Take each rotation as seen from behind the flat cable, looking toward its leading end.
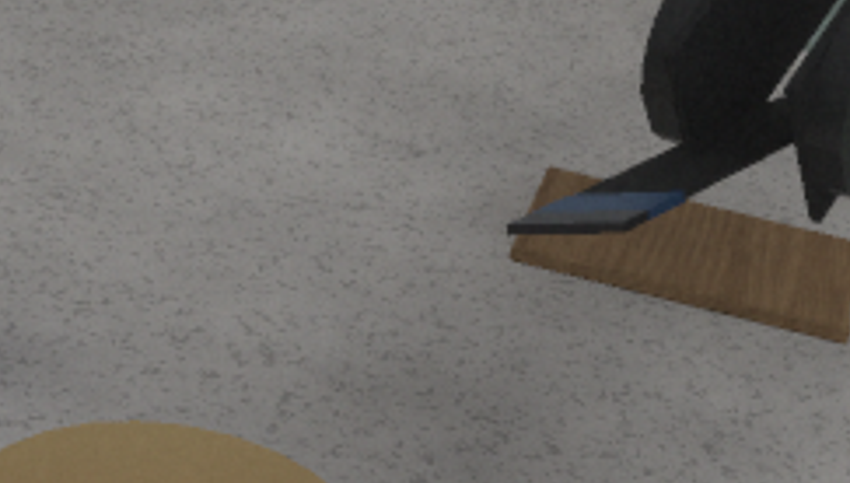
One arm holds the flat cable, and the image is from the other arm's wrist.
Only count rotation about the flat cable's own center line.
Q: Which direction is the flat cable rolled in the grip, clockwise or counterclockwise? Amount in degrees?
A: Clockwise, 18 degrees
